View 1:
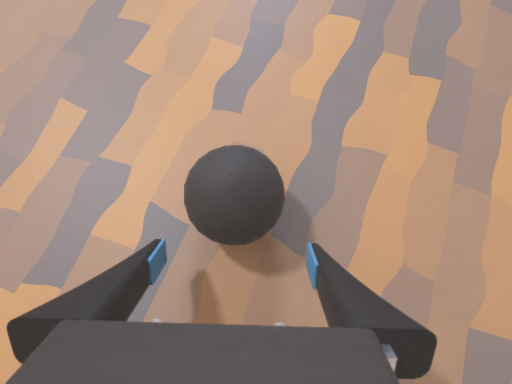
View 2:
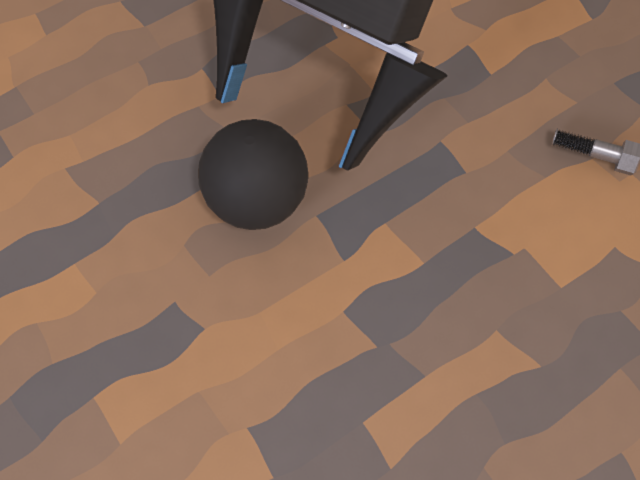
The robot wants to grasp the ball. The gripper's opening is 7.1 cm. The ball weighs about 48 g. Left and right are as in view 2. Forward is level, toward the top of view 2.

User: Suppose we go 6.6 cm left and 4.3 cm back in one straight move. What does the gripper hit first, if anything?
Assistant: The ball
